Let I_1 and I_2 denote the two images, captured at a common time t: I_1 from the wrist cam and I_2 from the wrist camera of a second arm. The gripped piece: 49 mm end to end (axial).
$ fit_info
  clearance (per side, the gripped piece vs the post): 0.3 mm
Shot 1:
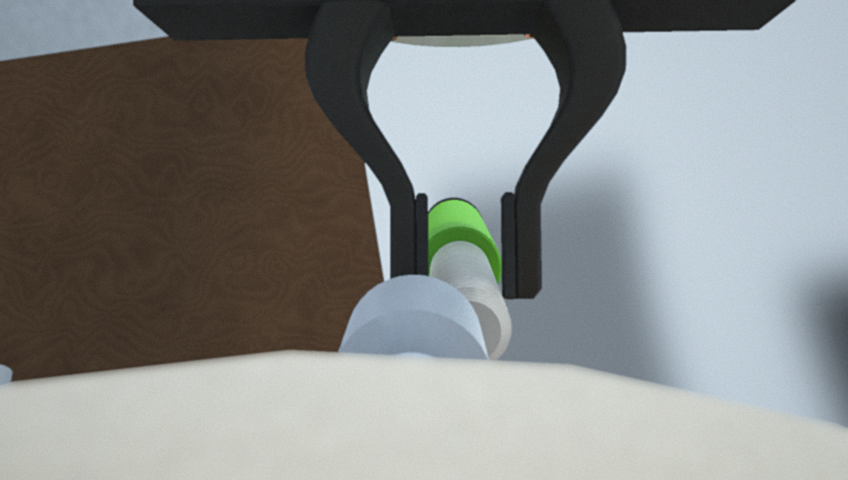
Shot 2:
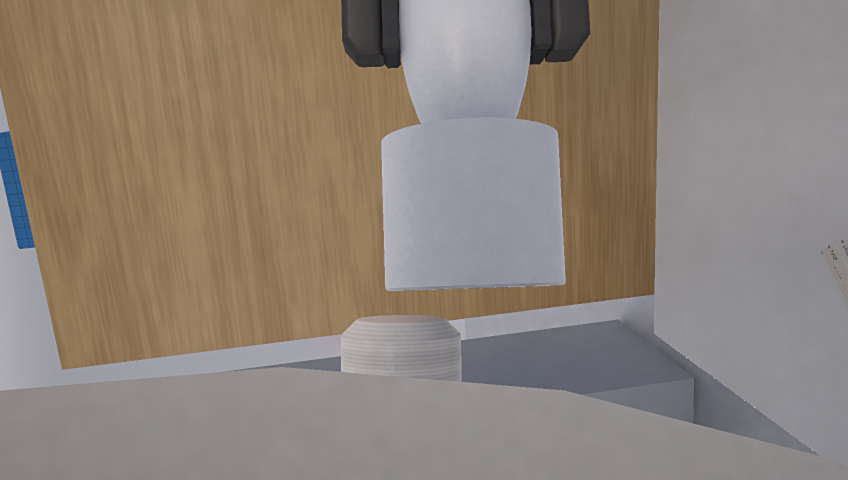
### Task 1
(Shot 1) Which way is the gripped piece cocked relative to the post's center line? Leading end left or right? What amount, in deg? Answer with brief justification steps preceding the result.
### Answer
Leading end at (414, 339)
10 mm back along its center line: (413, 362)
If it were straight, that would be at (411, 359)
The difference has a component of 1.5 px right
At about 6.57 px/mm, that's 1.5 / 6.57 = 0.2 mm
Its rear end leans asin(0.2 / 10) = 1° that way, so its leading end points left
=> 1° left
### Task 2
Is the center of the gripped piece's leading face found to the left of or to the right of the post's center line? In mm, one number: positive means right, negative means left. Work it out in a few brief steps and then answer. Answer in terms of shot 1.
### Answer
Leading end at (414, 339), post at (469, 332)
Gap along the axis ≈ 3.7 mm
Pushed straight on, it lands at (415, 332)
Its miss has a component of 54.1 px left
Scale that way ≈ 5.8 px/mm
Offset = 54.1 / 5.8 = 9.3 mm
=> -9.3
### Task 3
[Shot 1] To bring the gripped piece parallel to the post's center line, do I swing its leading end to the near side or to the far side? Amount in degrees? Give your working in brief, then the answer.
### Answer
If it were straight, the gripped piece would be seen about 18° from end-on
It's seen about 20° from end-on
Its rear end leans 20 - 18 = 2° to the far side, so its leading end points to the near side
=> 2° to the far side
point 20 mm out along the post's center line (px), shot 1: (475, 373)
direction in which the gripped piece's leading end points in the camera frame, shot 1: [0.00, -0.20, 0.98]
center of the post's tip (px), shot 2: (400, 318)
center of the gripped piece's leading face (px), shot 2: (474, 288)
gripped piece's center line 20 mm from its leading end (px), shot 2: (468, 132)
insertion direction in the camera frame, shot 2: [0.01, 1.00, -0.04]
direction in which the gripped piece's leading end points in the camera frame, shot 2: [0.03, 1.00, -0.08]
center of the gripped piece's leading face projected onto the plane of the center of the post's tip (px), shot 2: (475, 317)
